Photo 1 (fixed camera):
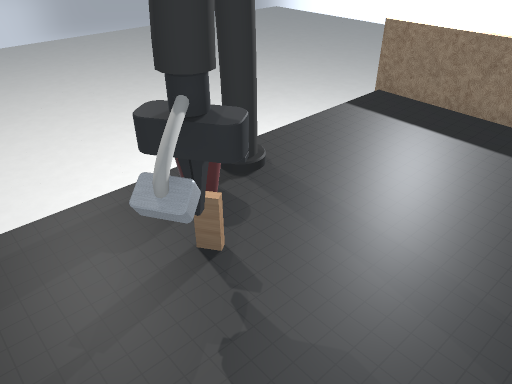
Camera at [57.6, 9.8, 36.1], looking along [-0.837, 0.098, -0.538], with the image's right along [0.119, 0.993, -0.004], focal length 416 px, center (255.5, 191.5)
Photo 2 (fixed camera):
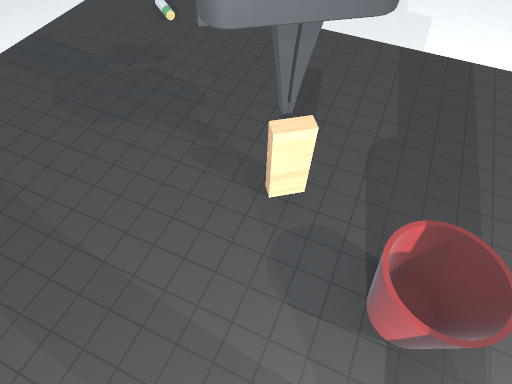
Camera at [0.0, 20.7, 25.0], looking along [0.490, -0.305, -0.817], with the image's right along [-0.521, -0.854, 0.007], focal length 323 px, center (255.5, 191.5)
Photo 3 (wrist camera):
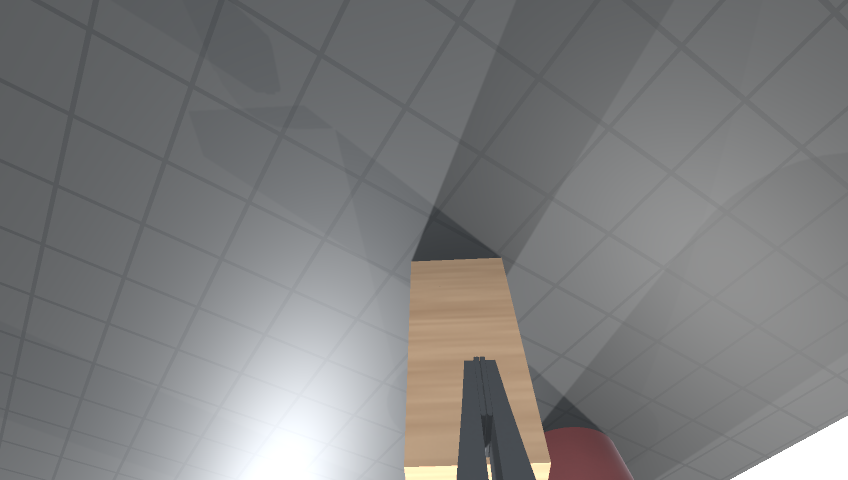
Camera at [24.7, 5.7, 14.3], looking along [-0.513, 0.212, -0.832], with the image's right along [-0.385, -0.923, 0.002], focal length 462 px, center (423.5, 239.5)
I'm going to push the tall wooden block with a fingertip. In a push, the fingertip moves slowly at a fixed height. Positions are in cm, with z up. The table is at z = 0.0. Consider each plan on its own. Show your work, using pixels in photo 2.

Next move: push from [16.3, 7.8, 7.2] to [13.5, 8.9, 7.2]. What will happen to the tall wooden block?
Center of mass: [288, 160]
Path: [284, 111] to [293, 137]
The push is 7.2 cm up, and the edge of the base is 0.7 cm past the center of mass.
Tipping takes table friction over about 0.1, and most tables have more.
Answer: It starts to tip over.

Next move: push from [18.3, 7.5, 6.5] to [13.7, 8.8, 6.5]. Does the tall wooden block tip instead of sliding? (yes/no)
Center of mass: [288, 160]
Path: [274, 104] to [292, 142]
The push is 6.5 cm up, and the edge of the base is 0.7 cm past the center of mass.
Tipping takes table friction over about 0.1, and most tables have more.
Answer: yes
